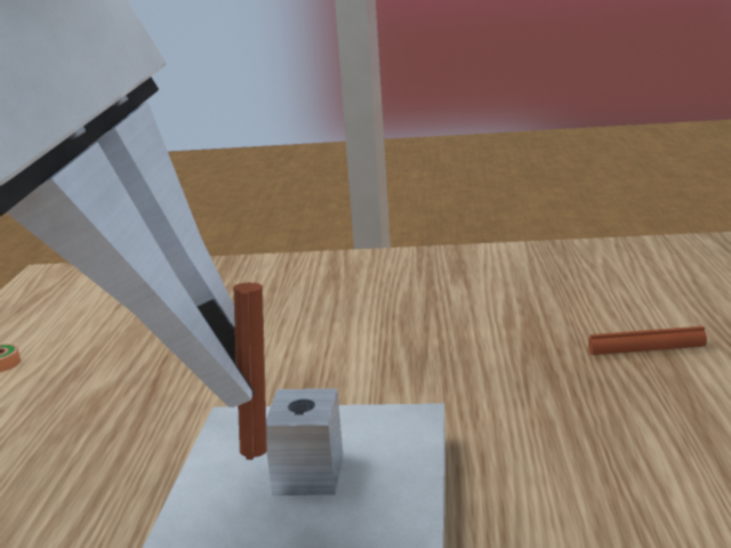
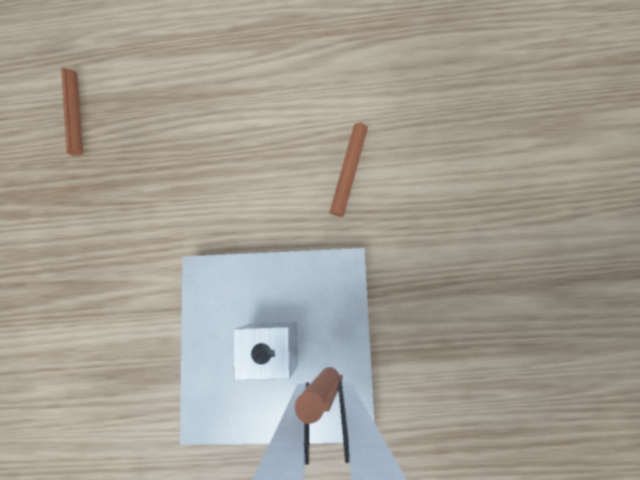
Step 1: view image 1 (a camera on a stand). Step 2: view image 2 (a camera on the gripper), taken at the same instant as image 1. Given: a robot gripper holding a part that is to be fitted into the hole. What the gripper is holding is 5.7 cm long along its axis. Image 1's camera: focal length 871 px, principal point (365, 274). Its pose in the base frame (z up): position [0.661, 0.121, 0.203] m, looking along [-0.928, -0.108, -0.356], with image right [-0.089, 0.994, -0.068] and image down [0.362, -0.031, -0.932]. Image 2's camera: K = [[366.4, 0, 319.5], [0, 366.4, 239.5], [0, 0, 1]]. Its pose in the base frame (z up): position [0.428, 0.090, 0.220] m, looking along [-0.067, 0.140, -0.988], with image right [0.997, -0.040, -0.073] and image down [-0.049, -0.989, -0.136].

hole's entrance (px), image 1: (301, 405)
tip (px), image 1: (253, 450)
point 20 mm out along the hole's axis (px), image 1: (296, 356)
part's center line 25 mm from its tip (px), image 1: (251, 381)
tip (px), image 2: (329, 377)
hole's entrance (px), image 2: (261, 353)
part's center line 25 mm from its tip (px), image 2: (322, 387)
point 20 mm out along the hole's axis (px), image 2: (250, 362)
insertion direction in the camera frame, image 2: [0.07, 0.14, 0.99]
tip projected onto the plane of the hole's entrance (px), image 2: (329, 376)
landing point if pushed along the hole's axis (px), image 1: (253, 453)
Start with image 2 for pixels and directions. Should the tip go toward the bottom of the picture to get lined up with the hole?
no
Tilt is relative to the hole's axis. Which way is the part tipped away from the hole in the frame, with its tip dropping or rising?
dropping
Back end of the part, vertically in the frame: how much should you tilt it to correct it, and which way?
4°, down
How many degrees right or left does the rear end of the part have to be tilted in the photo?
3° right.
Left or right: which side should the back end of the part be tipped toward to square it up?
Right
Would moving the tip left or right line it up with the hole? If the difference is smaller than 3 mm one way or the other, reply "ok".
left
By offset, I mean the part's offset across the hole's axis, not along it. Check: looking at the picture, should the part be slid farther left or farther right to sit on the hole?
Farther left
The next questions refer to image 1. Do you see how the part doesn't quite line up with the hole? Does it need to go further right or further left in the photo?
It needs to go further right.
